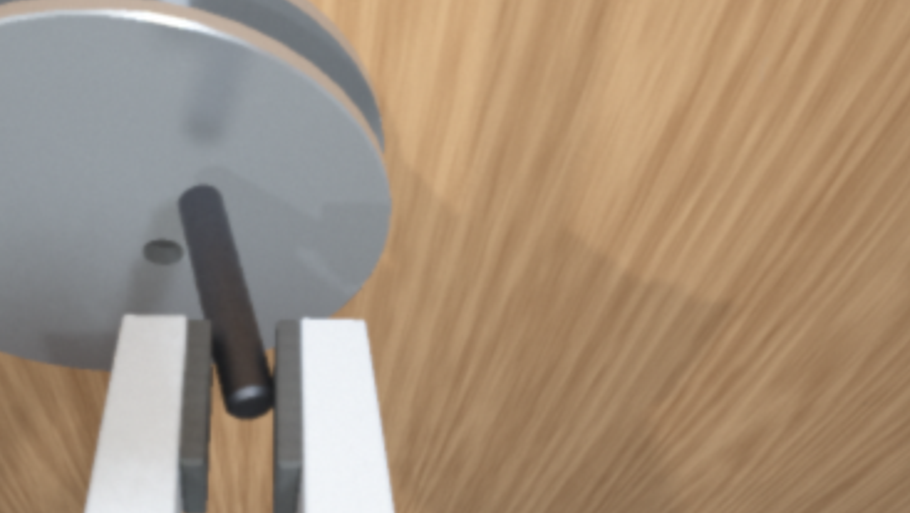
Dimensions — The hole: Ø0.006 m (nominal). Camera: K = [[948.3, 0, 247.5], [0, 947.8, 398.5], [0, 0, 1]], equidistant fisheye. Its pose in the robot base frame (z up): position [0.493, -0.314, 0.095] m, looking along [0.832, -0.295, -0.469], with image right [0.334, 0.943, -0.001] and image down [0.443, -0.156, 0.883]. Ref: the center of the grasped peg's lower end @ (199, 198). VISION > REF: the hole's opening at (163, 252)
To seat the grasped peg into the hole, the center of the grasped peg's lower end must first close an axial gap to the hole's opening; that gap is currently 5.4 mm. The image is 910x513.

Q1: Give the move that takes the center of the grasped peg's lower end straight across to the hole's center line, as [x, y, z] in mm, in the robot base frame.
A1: [15.1, -11.7, 0.0]
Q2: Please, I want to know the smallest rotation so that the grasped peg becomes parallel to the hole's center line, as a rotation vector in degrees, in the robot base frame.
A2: [13, 2, 0]
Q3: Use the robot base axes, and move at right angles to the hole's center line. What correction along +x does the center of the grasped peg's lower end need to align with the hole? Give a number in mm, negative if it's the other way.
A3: 15.1
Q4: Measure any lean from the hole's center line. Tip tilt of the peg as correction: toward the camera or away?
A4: As correction, the tip should be tilted 7.6° toward the camera.
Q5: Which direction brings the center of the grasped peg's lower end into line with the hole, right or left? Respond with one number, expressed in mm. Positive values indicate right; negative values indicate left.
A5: -4.3
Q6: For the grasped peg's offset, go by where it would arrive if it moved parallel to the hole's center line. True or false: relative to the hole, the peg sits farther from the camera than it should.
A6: False
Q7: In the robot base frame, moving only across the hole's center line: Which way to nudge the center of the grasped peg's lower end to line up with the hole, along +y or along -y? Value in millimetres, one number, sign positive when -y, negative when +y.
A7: 11.7
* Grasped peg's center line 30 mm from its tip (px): (249, 398)
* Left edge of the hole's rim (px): (141, 251)
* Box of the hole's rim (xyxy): [141, 239, 184, 264]
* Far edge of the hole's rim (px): (162, 264)
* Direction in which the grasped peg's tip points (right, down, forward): [-0.20, -0.81, 0.56]
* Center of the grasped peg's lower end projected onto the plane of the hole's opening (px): (200, 165)
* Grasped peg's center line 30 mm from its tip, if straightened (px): (191, 419)
